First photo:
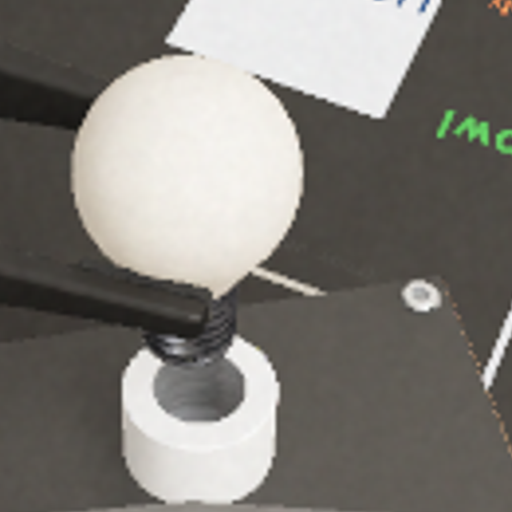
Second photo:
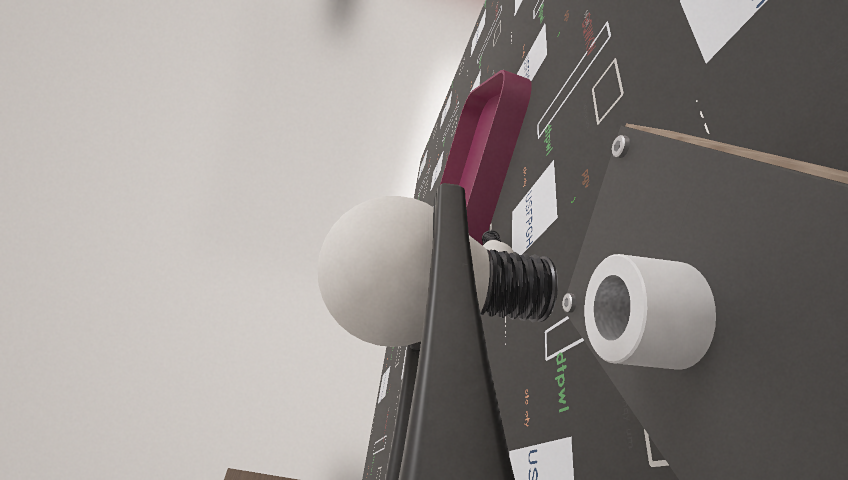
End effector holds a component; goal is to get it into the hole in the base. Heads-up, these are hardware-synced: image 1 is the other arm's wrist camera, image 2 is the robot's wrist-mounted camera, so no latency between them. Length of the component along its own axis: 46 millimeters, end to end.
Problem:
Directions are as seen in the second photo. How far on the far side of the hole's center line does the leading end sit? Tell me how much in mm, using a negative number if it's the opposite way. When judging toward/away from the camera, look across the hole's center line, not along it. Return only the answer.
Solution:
-4

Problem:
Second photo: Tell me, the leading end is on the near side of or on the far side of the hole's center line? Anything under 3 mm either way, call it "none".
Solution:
Near side

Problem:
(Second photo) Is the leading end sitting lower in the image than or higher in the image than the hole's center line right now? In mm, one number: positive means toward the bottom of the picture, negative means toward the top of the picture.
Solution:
-2

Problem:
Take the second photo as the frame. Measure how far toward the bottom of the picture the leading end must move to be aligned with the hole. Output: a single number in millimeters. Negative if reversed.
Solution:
2

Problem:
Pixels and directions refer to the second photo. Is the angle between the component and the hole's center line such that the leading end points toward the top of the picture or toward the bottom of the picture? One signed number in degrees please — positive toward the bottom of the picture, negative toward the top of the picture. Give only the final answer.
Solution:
1

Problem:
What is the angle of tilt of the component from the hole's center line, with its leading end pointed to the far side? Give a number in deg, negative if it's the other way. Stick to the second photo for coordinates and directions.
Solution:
1
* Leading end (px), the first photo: (188, 332)
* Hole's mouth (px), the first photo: (199, 386)
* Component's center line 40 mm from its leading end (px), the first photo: (186, 123)
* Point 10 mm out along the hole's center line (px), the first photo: (199, 343)
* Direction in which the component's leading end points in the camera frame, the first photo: [0.00, 0.58, 0.81]
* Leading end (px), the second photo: (544, 289)
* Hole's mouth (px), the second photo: (610, 307)
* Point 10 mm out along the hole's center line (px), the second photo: (567, 302)
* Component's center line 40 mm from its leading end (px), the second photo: (350, 264)
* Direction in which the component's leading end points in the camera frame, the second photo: [0.98, 0.14, 0.13]
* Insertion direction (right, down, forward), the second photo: [0.99, 0.12, 0.11]
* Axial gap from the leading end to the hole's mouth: 17 mm
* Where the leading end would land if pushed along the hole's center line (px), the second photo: (621, 298)
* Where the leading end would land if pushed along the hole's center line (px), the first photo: (188, 408)

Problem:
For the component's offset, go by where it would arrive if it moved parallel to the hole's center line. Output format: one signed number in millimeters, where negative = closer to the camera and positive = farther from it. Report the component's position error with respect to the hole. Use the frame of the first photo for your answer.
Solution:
-4

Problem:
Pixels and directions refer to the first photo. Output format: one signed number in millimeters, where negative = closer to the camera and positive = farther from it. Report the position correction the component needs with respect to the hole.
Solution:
4

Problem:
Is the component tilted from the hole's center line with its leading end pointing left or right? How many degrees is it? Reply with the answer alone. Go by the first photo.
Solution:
0°
